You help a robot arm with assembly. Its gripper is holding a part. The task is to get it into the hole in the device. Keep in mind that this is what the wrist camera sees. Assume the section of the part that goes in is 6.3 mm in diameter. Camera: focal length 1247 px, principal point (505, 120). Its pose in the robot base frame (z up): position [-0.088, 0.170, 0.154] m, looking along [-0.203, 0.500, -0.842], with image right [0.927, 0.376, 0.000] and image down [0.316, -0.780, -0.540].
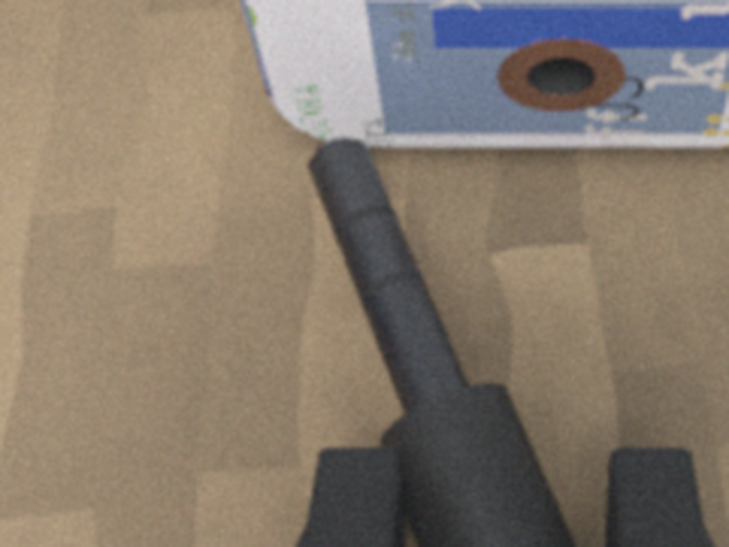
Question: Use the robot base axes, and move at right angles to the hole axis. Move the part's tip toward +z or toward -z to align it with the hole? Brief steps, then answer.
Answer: Move to the right ≈ 22.0 mm, along [0.93, 0.38, -0.06]
Move further from the camera ≈ -9.7 mm, along [-0.05, -0.02, -1.00]
z: 22.0 × -0.06 + -9.7 × -1.0 = 8.4 mm
=> +z
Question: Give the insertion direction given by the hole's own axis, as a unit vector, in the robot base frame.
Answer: [-0.38, 0.93, 0.00]
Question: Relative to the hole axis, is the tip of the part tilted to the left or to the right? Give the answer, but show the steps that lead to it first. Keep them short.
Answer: Tip at (334, 150)
30 mm back along its center line: (444, 418)
If it were straight, that would be at (309, 442)
The difference has a component of 133.5 px to the right
At about 11.37 px/mm, that's 133.5 / 11.37 = 11.7 mm
Its back end leans asin(11.7 / 30) = 23° that way, so its tip points to the left
=> Left
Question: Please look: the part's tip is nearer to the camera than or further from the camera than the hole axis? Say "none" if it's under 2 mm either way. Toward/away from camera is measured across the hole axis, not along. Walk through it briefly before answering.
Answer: Tip at (334, 150), hole at (561, 76)
Gap along the axis ≈ 3.1 mm
Pushed straight in, it lands at (336, 124)
Its miss has a component of 54.2 px further from the camera
Scale that way ≈ 5.57 px/mm
Offset = 54.2 / 5.57 = 9.7 mm
=> Further
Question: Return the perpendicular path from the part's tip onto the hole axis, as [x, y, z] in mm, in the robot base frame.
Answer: [20.9, 8.5, 8.4]
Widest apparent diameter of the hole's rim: 69 px
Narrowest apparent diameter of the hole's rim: 39 px
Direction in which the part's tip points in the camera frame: [-0.39, -0.78, 0.48]
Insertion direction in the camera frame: [0.00, -0.84, 0.54]
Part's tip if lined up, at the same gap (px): (562, 103)
